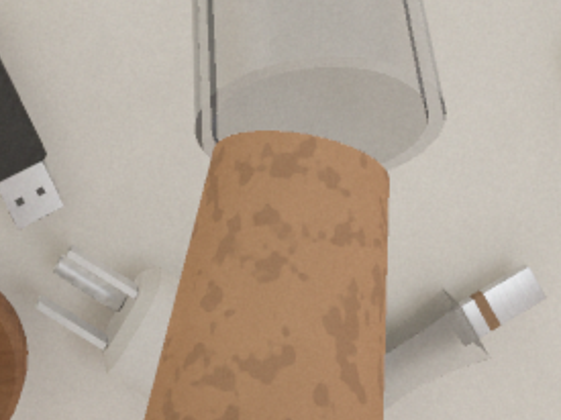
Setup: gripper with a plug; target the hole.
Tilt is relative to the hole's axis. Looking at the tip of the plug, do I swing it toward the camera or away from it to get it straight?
Away
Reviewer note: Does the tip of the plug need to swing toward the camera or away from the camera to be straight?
The tip needs to swing 6° away from the camera.
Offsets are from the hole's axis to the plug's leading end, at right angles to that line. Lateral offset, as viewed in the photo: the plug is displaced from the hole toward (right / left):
Left
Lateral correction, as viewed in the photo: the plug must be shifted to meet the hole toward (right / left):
Right
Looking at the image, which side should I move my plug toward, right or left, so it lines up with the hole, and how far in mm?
Right, 1.9 mm
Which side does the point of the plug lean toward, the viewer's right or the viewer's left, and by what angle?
The viewer's right, 13°
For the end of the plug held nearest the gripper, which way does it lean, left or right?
left
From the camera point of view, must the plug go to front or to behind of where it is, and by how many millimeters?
To behind, 0.9 mm
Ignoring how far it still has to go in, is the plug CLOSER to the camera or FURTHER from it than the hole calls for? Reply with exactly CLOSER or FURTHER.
CLOSER
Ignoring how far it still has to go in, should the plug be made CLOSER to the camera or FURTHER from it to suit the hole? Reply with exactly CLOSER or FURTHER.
FURTHER
